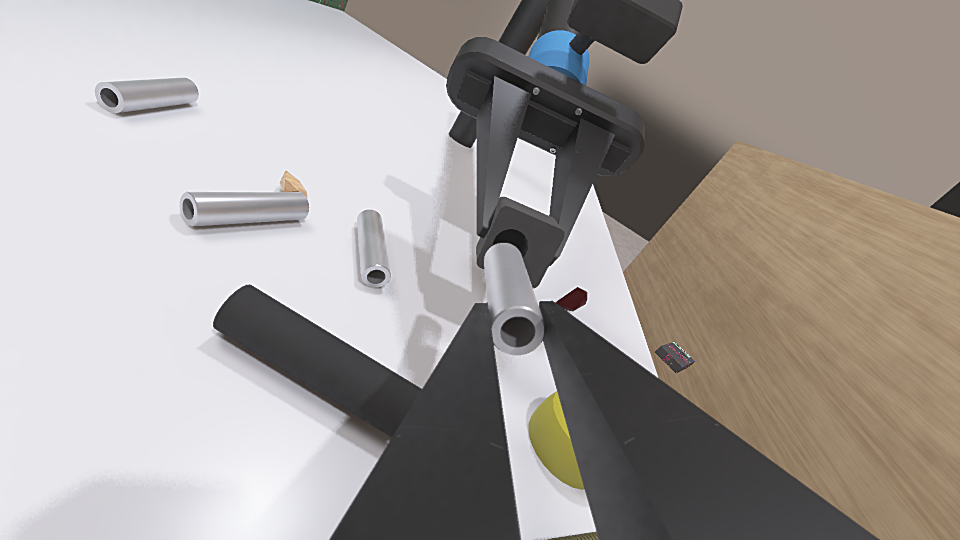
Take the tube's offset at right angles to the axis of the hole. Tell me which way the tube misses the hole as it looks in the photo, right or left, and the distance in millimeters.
Left, 5.6 millimeters
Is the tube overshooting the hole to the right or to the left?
left
